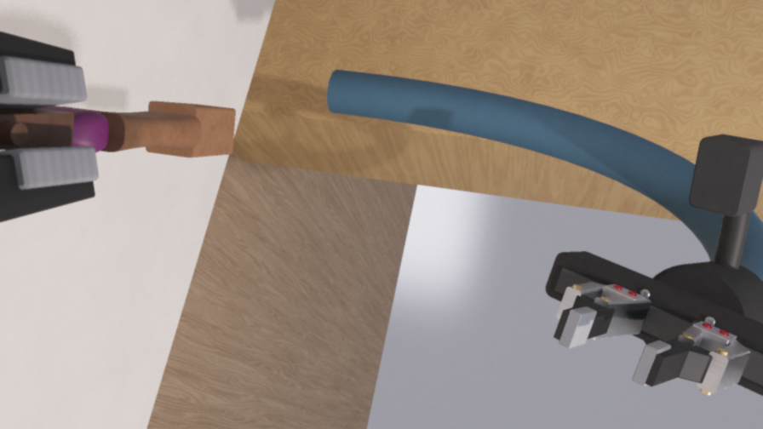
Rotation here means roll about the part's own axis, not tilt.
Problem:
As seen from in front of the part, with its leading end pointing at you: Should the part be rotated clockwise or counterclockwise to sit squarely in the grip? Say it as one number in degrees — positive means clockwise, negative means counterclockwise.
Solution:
13

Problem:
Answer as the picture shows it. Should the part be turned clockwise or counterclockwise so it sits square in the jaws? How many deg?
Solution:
Counterclockwise, 13°

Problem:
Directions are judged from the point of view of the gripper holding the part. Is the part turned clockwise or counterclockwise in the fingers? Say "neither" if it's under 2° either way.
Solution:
Clockwise

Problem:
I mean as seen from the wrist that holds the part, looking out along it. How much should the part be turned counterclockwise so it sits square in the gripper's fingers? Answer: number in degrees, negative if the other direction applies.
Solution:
13
